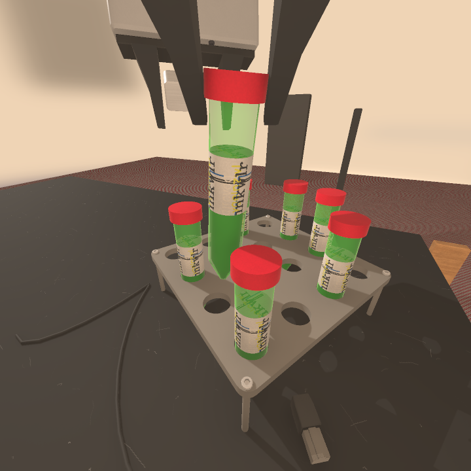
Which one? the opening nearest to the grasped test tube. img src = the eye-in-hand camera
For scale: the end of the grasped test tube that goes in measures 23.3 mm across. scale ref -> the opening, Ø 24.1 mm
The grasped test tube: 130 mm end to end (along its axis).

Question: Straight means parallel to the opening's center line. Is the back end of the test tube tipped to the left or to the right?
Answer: right

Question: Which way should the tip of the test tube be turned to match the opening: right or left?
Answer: Right

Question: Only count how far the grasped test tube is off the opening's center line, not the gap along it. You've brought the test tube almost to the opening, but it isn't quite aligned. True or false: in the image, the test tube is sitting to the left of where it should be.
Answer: False

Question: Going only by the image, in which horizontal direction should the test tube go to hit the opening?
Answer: Leftward

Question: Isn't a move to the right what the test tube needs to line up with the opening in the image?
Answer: No

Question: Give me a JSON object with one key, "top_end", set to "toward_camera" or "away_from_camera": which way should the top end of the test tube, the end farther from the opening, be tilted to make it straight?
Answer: {"top_end": "away_from_camera"}
